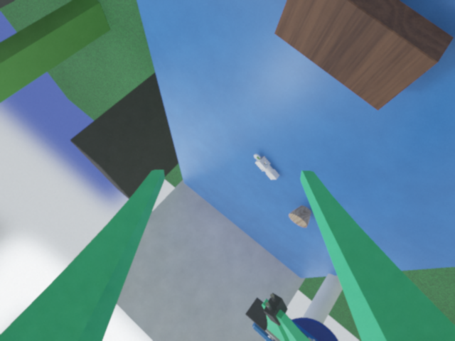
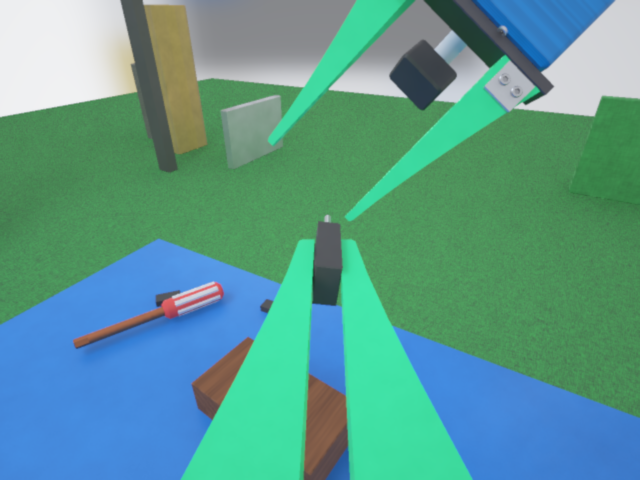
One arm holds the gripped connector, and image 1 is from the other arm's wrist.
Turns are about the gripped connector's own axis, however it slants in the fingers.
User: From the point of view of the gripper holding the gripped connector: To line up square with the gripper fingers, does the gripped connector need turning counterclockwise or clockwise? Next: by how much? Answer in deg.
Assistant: 6.7° counterclockwise
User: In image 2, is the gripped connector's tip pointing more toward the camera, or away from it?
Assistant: Away
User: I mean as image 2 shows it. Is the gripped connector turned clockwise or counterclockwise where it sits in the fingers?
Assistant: Clockwise
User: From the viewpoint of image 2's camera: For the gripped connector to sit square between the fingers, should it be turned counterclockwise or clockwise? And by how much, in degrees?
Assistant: 6.7° counterclockwise
